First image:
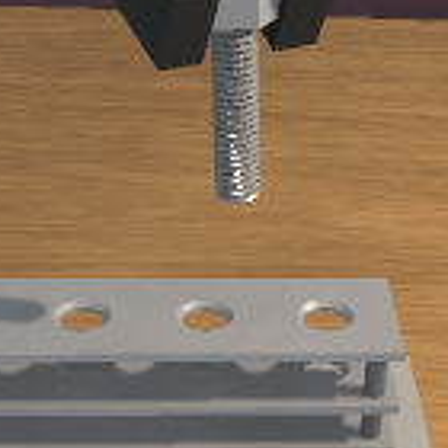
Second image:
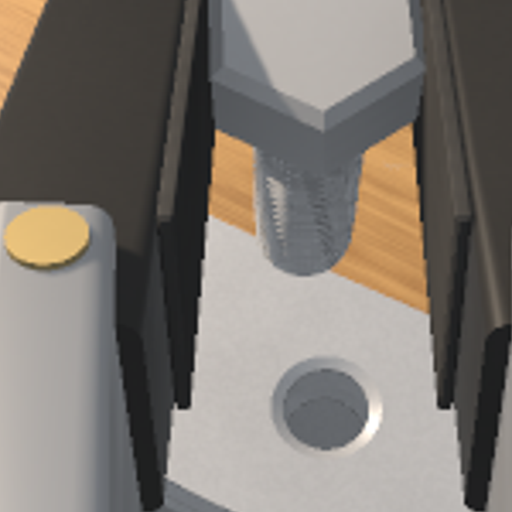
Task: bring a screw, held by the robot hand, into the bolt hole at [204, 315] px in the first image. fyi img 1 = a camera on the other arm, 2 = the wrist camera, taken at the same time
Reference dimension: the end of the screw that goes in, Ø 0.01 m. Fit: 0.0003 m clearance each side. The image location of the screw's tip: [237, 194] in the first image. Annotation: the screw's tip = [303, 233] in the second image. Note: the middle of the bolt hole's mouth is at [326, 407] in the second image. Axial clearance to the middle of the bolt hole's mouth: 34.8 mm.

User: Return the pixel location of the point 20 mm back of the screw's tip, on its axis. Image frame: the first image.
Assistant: [236, 104]

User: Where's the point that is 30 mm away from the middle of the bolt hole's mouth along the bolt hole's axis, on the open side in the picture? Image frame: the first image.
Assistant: [204, 198]

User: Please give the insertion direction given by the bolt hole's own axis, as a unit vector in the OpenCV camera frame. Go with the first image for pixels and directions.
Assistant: [-0.05, 0.77, 0.64]

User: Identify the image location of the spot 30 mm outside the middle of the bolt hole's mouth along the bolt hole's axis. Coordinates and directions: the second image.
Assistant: [330, 336]

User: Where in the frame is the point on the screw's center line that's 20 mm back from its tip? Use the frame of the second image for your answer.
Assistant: [308, 160]

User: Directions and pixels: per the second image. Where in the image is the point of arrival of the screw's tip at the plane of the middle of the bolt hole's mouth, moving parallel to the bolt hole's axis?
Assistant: [303, 333]

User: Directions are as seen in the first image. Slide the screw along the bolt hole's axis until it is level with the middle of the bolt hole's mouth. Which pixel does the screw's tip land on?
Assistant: [235, 332]

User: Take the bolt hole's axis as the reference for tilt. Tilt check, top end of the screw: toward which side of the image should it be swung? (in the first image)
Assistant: Right

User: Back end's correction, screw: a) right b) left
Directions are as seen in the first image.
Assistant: a

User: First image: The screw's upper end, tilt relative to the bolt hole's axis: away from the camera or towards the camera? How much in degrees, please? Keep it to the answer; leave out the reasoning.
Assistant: 1 degree away

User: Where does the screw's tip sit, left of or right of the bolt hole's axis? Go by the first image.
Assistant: Right

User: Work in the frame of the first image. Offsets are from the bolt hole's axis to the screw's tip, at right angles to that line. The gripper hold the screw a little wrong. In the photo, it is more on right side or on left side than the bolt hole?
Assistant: Right side

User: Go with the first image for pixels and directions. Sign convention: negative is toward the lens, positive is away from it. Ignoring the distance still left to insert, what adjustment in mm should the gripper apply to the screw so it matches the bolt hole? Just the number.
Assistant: 7.3

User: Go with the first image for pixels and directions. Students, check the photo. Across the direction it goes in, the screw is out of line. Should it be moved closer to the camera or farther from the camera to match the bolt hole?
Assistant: Farther

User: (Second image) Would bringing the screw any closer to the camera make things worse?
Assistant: No

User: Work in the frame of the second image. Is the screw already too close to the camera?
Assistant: No
